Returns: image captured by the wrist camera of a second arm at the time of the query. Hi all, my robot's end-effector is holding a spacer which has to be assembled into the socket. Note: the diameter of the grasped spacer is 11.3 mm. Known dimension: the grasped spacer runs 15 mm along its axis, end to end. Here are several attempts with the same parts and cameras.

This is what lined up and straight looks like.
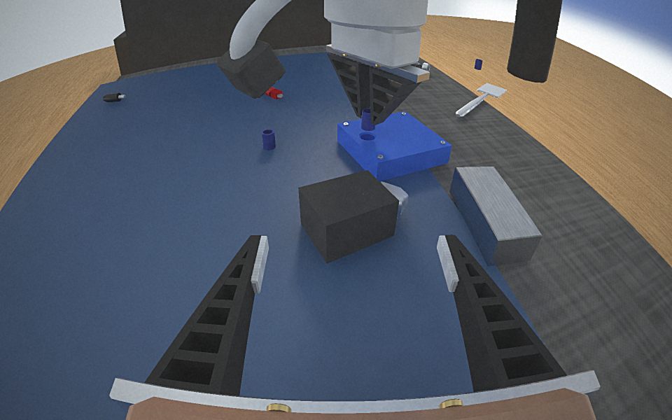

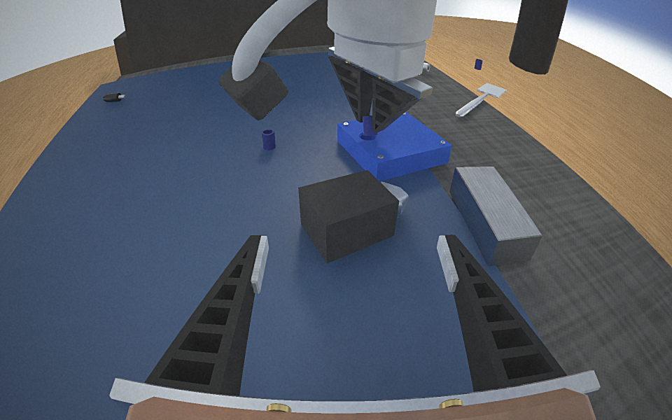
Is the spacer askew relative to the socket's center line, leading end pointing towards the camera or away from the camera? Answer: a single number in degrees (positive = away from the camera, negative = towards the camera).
-20

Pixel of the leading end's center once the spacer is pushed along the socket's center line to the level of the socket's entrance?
[370, 138]

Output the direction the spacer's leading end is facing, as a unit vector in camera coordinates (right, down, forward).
[0.07, 0.94, 0.33]

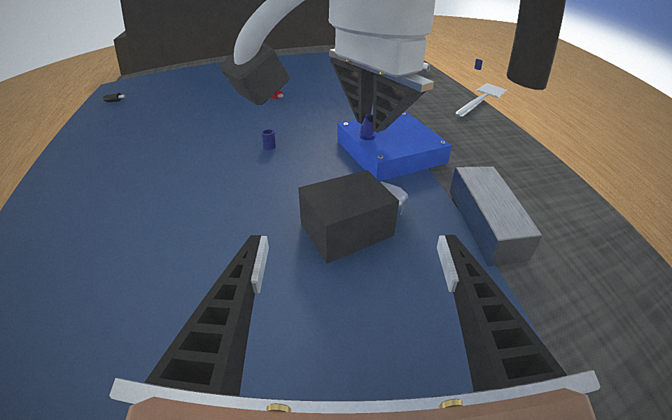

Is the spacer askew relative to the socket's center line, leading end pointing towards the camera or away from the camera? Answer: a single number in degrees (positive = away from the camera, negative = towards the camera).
16

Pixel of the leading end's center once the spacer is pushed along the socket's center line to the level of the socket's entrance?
[366, 136]

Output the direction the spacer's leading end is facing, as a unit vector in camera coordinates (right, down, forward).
[-0.24, 0.54, 0.81]

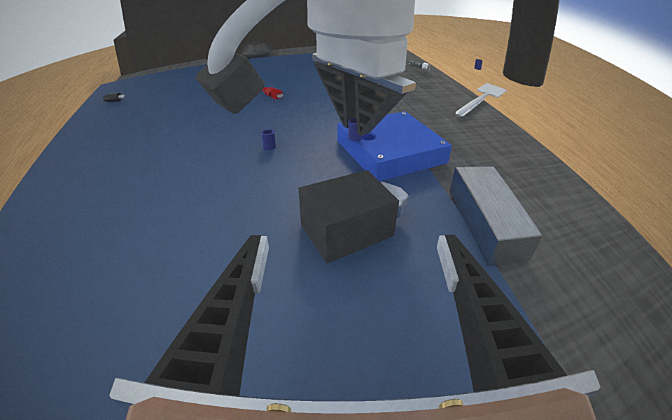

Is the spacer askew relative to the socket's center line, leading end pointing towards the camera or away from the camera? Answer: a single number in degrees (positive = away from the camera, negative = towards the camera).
0

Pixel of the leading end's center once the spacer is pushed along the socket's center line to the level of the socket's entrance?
[354, 140]

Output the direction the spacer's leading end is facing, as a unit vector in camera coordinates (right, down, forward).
[-0.01, 0.77, 0.64]

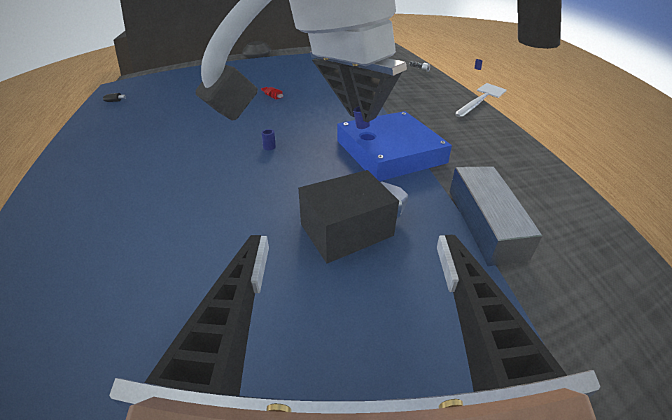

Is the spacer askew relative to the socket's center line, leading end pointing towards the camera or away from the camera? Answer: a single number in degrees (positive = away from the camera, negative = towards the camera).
2

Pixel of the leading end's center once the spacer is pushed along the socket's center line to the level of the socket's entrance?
[362, 134]

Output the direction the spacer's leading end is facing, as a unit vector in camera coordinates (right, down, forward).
[0.18, 0.75, 0.64]

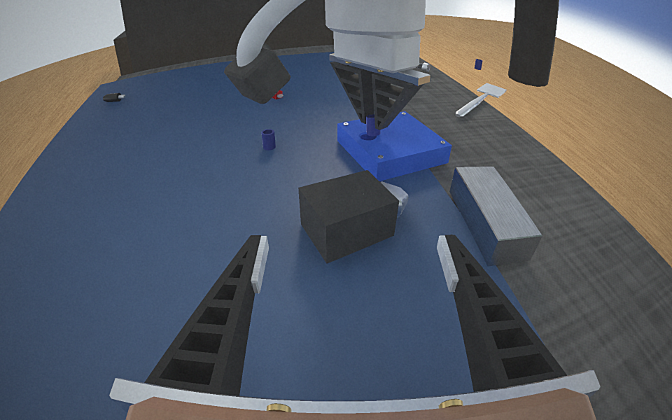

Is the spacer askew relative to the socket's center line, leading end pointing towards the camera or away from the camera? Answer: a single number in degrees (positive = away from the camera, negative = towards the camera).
-7

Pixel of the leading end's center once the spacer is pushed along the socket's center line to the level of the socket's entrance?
[373, 134]

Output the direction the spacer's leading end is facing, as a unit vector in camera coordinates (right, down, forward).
[0.07, 0.84, 0.53]

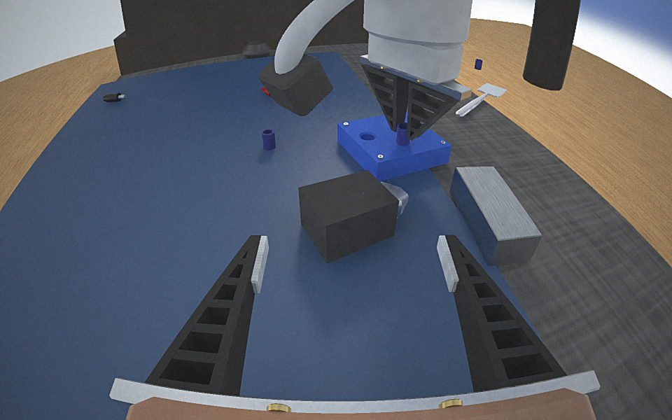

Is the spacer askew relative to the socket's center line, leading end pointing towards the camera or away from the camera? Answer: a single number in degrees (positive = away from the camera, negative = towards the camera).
9

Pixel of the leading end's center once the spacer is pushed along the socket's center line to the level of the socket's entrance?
[403, 144]

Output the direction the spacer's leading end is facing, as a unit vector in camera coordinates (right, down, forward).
[0.09, 0.67, 0.74]

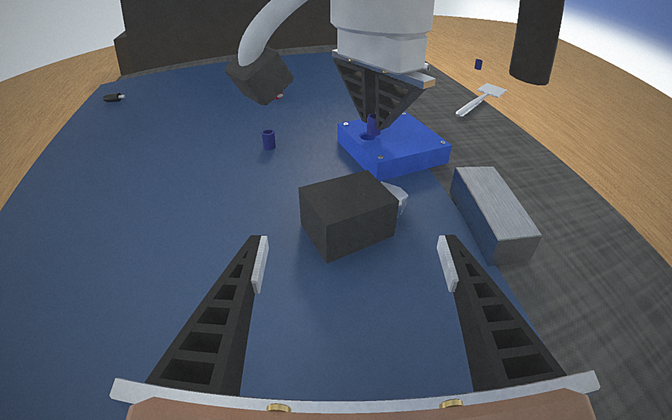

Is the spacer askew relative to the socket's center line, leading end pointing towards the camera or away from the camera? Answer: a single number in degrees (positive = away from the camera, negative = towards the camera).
0

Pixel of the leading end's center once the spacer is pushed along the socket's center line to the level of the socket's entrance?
[373, 136]

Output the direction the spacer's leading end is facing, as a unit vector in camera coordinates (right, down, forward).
[-0.01, 0.77, 0.64]
